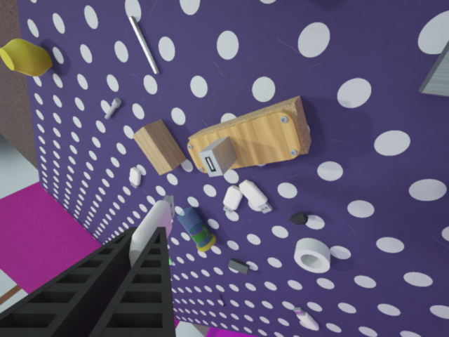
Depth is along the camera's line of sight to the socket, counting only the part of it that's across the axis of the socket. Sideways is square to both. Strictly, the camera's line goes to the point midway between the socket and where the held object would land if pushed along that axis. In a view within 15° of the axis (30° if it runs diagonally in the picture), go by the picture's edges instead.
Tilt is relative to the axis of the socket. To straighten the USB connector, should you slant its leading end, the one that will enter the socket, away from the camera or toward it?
toward
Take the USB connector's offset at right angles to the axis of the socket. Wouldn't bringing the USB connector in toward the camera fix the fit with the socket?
Yes
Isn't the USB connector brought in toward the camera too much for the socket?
No
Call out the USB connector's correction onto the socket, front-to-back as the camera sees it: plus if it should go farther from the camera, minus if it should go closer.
-4.4 mm
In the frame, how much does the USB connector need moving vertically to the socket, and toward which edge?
1.1 mm, toward the top edge
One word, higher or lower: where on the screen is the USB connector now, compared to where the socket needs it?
lower
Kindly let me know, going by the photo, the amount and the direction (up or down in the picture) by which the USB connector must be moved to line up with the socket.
Up, 1.1 mm
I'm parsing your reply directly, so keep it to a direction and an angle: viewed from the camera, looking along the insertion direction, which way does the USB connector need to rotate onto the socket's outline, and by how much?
counterclockwise 22°
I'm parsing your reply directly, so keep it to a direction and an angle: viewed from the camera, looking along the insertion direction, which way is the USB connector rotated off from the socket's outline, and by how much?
clockwise 22°
